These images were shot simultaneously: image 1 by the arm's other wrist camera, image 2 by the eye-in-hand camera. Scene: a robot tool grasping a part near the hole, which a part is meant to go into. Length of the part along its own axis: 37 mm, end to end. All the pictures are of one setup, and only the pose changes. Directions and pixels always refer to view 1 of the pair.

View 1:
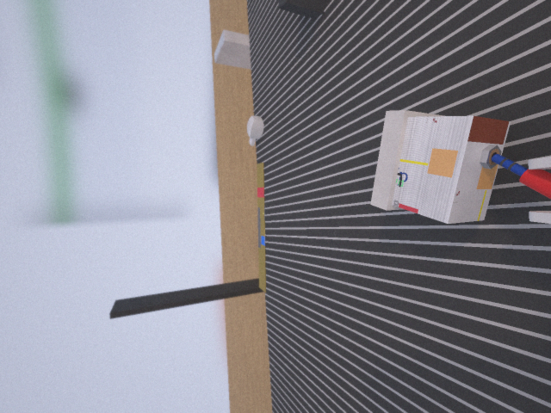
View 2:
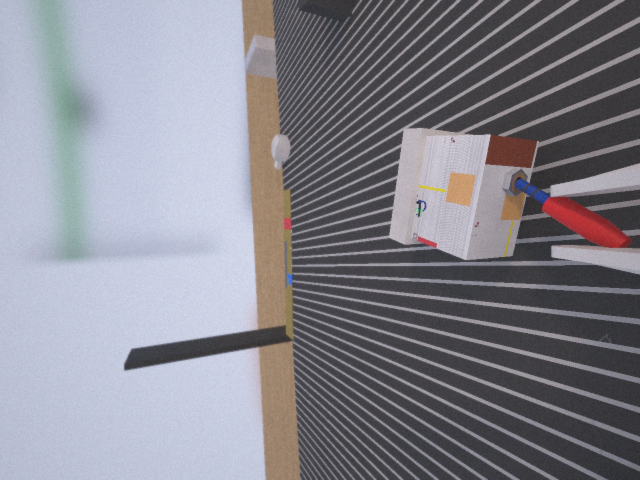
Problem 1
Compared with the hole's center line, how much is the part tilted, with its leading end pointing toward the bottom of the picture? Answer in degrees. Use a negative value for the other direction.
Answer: -21.6

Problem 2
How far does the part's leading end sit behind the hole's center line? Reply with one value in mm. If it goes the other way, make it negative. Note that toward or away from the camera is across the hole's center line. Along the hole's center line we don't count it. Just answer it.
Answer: -1.3

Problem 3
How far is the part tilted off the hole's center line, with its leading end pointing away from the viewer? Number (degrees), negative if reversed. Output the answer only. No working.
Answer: 0.8
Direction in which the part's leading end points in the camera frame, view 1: [-0.33, -0.59, 0.74]
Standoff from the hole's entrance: 0.6 mm

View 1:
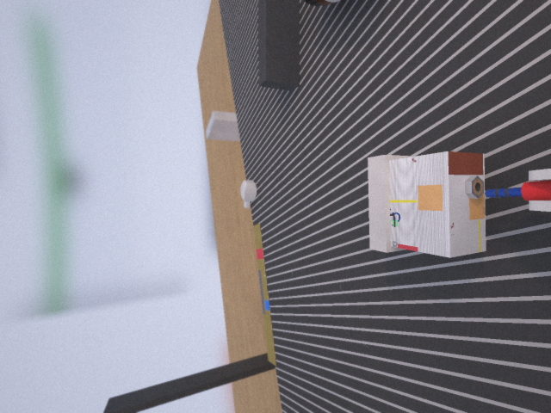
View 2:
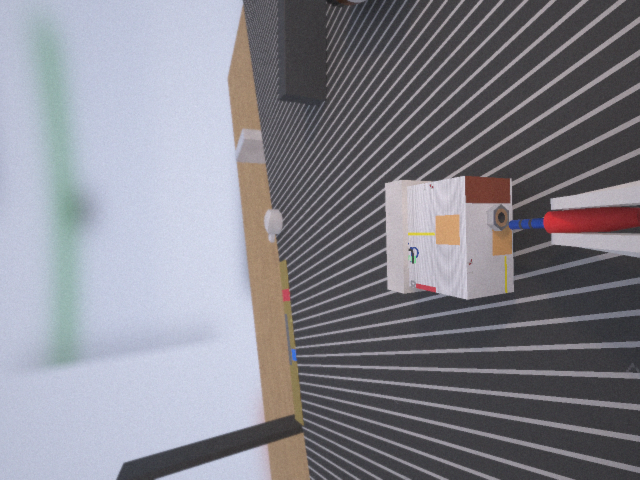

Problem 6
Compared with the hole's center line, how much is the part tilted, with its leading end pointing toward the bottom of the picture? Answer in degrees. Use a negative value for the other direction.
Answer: 2.4

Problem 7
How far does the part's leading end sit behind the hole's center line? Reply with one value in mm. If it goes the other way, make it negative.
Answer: 1.0

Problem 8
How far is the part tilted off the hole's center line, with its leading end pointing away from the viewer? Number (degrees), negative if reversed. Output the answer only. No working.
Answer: 2.8
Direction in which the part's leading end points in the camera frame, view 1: [-0.37, 0.04, 0.93]
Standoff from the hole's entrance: 2.8 mm

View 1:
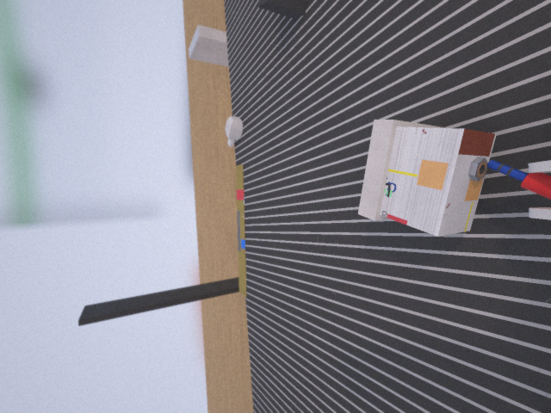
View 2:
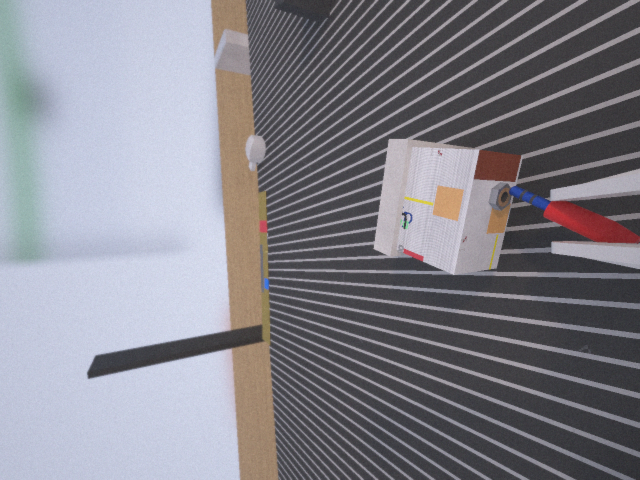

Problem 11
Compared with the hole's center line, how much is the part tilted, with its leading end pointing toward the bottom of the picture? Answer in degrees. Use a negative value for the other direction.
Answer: -16.0

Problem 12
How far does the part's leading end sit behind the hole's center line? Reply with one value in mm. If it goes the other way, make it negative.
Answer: 0.1

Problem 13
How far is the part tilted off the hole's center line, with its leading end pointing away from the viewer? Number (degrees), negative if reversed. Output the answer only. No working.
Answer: -5.4
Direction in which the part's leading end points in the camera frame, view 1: [-0.50, -0.51, 0.70]
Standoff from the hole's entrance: 1.7 mm

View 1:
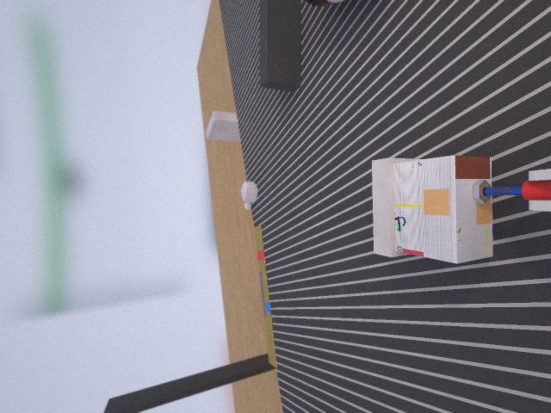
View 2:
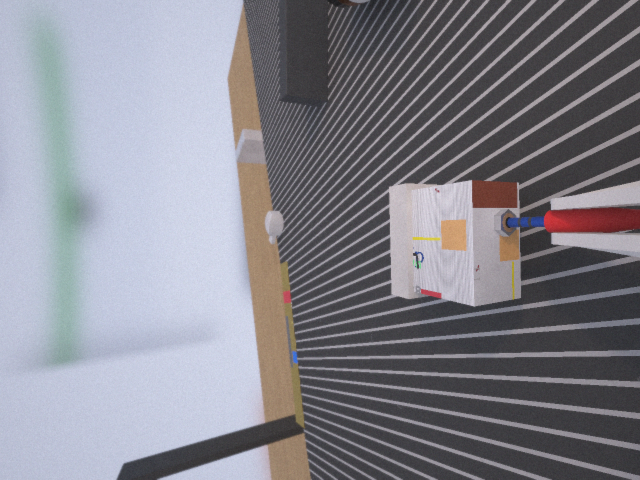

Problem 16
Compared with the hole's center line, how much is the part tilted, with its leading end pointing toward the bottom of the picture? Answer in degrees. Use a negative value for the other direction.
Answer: 0.0

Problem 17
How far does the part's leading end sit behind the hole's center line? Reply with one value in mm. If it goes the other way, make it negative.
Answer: 0.0

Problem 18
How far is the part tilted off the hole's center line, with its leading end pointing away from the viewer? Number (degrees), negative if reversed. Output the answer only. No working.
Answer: 0.0
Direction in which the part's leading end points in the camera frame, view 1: [-0.42, 0.00, 0.91]
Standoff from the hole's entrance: 0.2 mm

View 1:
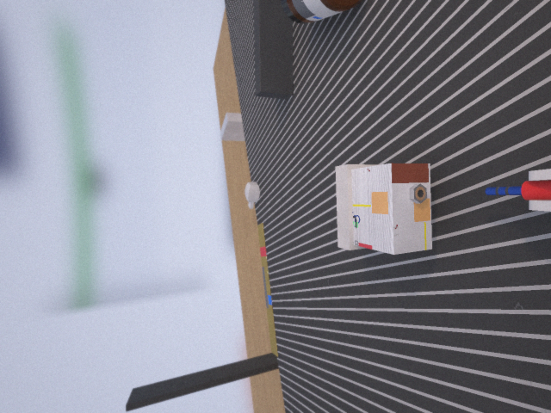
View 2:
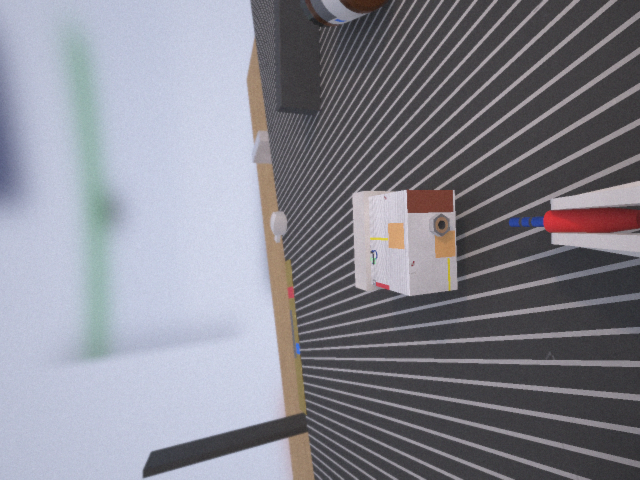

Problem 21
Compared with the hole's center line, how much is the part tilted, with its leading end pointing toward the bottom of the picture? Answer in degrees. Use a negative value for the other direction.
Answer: 0.0

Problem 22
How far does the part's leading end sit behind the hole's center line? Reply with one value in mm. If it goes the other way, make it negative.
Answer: 9.1

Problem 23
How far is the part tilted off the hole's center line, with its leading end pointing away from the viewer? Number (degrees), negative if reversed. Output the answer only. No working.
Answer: 0.0
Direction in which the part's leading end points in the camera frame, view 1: [-0.36, 0.00, 0.93]
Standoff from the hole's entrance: 25.1 mm

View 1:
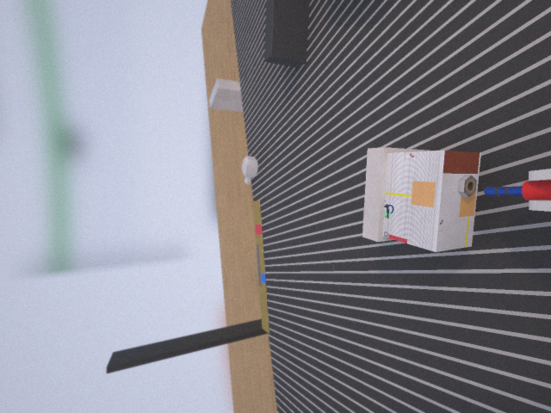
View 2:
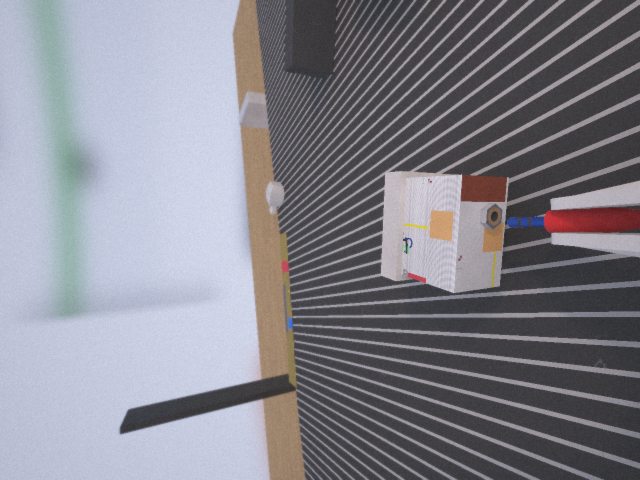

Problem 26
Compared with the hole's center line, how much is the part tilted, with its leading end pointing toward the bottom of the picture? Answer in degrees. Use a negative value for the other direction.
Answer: 6.3

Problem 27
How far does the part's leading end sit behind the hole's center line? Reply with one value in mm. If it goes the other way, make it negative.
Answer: -0.7

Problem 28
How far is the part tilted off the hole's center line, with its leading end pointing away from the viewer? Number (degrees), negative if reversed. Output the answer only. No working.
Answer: -0.1
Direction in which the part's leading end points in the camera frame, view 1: [-0.42, 0.00, 0.91]
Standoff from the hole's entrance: 6.7 mm
